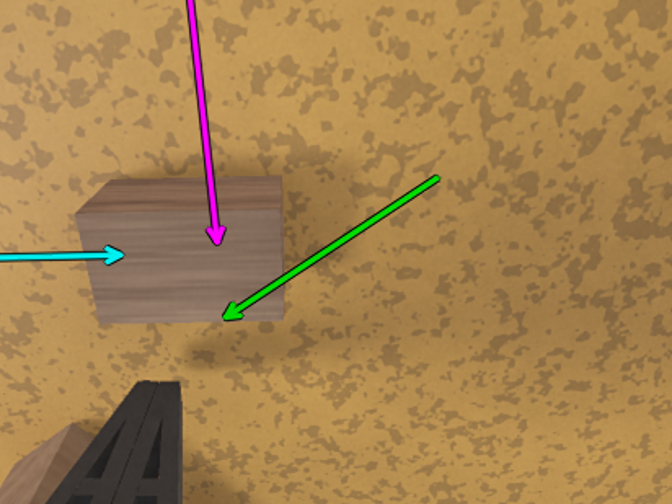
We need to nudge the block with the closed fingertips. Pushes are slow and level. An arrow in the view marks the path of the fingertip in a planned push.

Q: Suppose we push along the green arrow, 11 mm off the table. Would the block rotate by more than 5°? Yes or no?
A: Yes

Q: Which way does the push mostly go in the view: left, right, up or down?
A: left

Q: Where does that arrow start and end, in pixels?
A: From (436, 178) to (225, 317)
